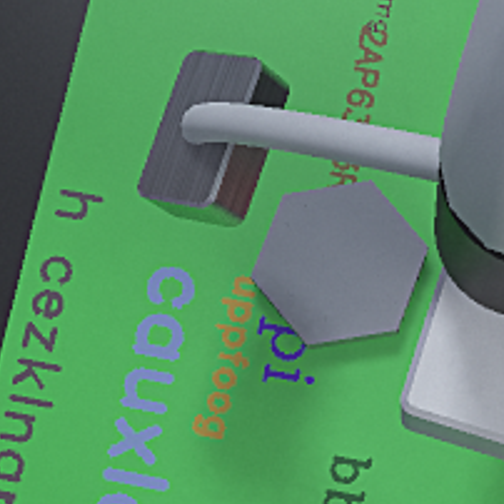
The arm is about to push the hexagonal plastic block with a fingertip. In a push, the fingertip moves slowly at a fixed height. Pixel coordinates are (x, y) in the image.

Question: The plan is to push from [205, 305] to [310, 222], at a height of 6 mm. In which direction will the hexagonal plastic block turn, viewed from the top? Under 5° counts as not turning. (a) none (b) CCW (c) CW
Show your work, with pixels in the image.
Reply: In the image, it goes mostly right.
The center of mass is at [340, 264].
The push's line passes above the center of mass.
Pushing right, above the center of mass, turns it clockwise.
Answer: c
